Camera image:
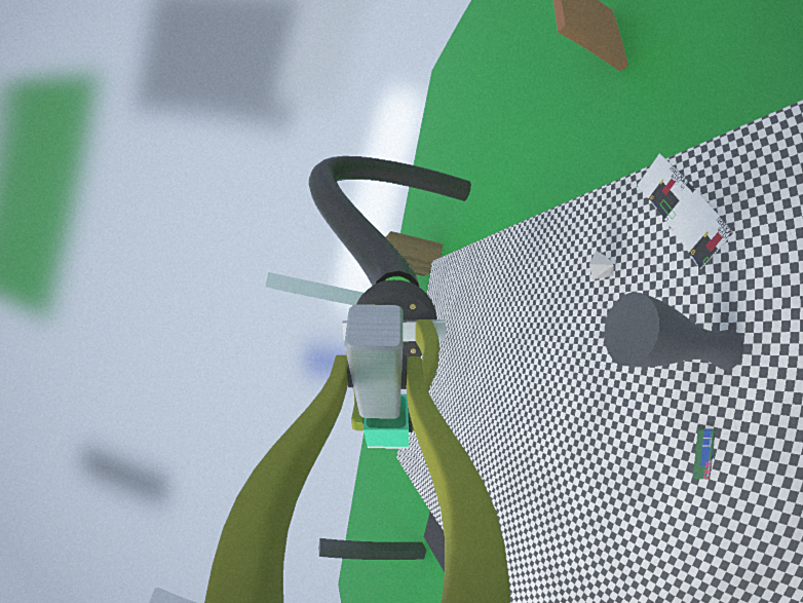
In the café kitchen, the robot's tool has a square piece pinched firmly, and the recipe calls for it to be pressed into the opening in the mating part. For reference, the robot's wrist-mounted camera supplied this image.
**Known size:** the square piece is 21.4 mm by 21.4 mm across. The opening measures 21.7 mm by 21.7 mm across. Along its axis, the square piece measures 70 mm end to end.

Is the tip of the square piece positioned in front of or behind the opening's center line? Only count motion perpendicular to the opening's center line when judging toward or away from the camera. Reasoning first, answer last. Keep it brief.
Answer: Leading end at (380,401), opening at (386,411)
Gap along the axis ≈ 7.7 mm
Pushed straight in, it lands at (381,408)
Its miss has a component of 3.5 px away from the viewer
Scale that way ≈ 1.49 px/mm
Offset = 3.5 / 1.49 = 2.3 mm
Final answer: behind
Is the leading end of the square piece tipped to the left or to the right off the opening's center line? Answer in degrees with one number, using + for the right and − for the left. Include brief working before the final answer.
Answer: Leading end at (380,401)
50 mm back along its center line: (376,353)
If it were straight, that would be at (372,337)
The difference has a component of 2.4 px to the right
At about 2.33 px/mm, that's 2.4 / 2.33 = 1.0 mm
Its back end leans asin(1.0 / 50) = 1° that way, so its leading end points to the left
Final answer: -1
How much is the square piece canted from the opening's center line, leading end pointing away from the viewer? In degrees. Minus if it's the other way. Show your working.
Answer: If it were straight, the square piece would be seen about 34° from end-on
It's seen about 24° from end-on
Its back end leans 34 - 24 = 10° toward the viewer, so its leading end points away from the viewer
Final answer: +10
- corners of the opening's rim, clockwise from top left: (368,395), (405,395), (406,428), (365,427)
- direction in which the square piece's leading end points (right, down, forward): [-0.02, 0.69, 0.72]
